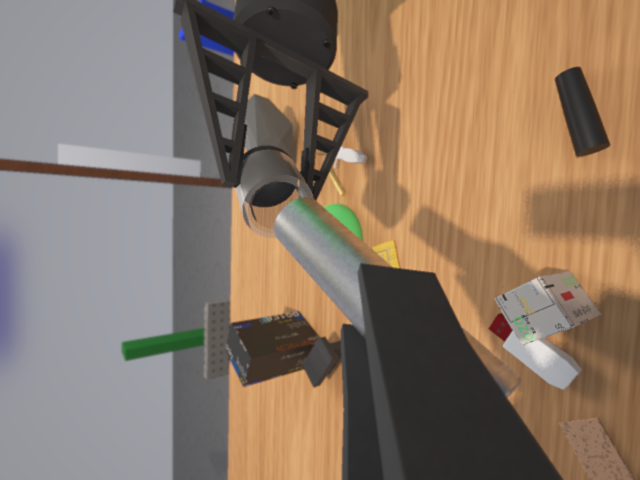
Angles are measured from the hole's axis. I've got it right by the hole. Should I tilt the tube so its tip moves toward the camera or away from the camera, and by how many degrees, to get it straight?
Tip away from the camera, 8°
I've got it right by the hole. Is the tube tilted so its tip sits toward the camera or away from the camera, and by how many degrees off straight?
Tip toward the camera, 8°
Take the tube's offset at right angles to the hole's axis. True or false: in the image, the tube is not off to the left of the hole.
True
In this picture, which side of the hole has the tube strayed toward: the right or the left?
It has strayed toward the right.
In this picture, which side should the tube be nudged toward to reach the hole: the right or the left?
It should be nudged toward the left.
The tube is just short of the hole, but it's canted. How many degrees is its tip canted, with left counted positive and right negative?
+14°
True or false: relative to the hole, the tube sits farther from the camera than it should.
False
